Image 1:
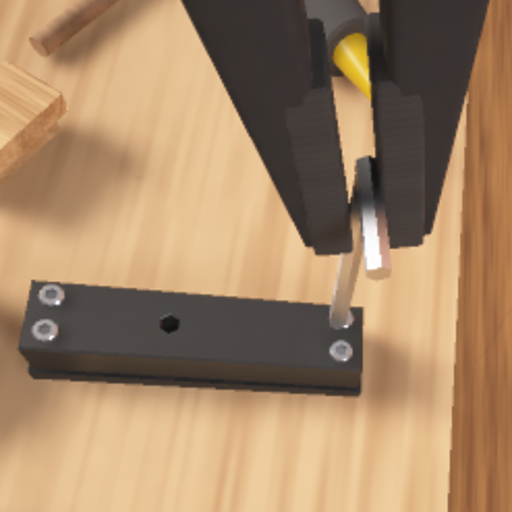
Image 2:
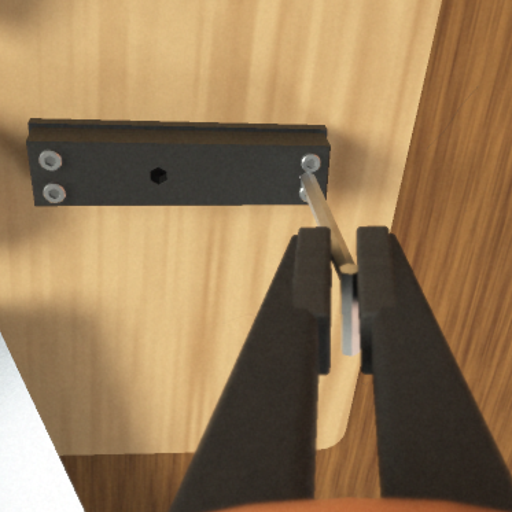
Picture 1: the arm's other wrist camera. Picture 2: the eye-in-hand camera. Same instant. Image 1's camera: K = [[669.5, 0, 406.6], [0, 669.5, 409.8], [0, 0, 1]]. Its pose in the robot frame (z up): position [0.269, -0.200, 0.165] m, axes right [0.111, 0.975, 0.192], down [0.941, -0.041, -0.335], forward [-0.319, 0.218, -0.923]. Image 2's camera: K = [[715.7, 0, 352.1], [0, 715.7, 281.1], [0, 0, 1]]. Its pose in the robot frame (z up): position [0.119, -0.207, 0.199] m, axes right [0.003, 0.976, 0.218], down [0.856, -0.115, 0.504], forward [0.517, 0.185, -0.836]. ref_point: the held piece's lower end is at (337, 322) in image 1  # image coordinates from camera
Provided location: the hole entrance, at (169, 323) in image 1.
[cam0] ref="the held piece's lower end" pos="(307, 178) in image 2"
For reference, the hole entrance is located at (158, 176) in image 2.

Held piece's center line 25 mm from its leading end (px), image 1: (348, 266)
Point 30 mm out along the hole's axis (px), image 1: (148, 253)
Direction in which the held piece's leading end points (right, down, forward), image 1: [-0.19, 0.33, 0.92]
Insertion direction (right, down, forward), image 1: [-0.19, 0.33, 0.92]
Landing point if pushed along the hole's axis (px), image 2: (304, 172)
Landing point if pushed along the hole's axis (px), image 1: (335, 330)
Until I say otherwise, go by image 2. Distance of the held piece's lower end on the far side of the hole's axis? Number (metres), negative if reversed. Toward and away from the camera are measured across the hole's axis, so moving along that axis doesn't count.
0.0064
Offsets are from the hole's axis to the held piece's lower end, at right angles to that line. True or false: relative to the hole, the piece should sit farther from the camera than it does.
False
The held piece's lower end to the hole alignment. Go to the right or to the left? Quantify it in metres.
0.0384 m left
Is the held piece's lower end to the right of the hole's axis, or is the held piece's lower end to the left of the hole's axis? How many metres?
0.0384 m right
